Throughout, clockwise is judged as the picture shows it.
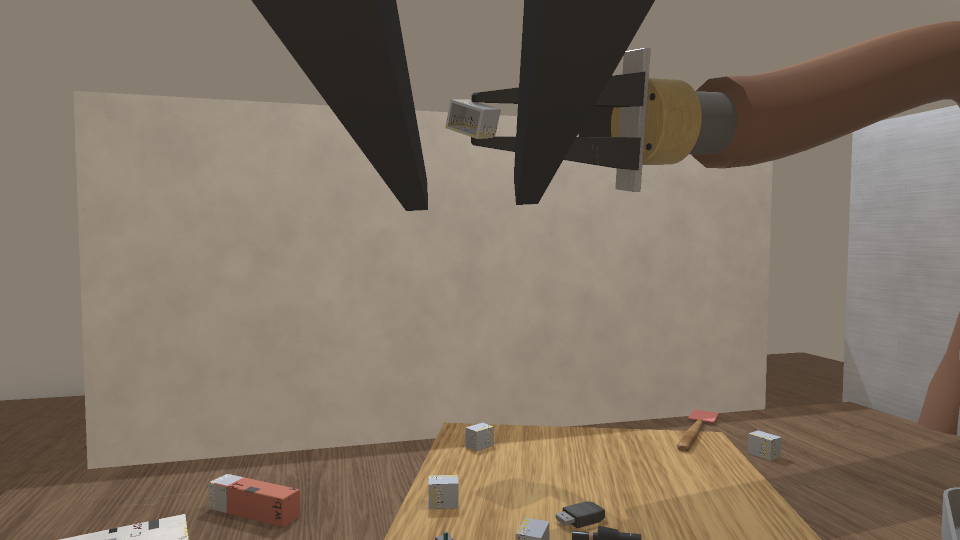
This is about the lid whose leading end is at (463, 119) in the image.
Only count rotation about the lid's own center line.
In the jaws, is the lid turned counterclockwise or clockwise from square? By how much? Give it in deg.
clockwise, 15 deg
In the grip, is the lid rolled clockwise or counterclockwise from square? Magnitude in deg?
clockwise, 15 deg
